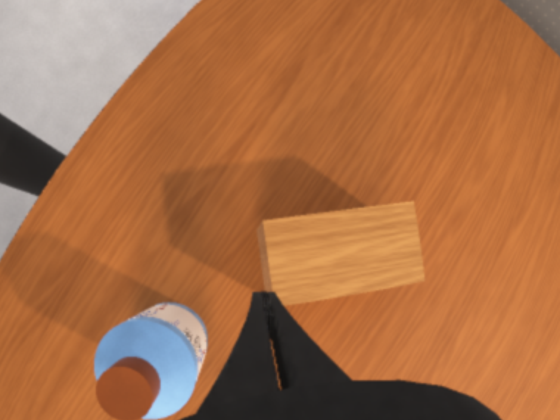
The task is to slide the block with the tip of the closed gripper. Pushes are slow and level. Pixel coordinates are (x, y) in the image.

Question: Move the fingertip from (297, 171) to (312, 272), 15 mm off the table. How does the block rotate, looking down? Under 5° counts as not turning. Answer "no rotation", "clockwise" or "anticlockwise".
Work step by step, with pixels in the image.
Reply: In the image, it goes mostly down.
The center of mass is at (334, 253). Projected to the push's height, it's at (328, 254).
The push's line passes left of the center of mass.
Pushing down, left of the center of mass, turns it counterclockwise.
Answer: anticlockwise
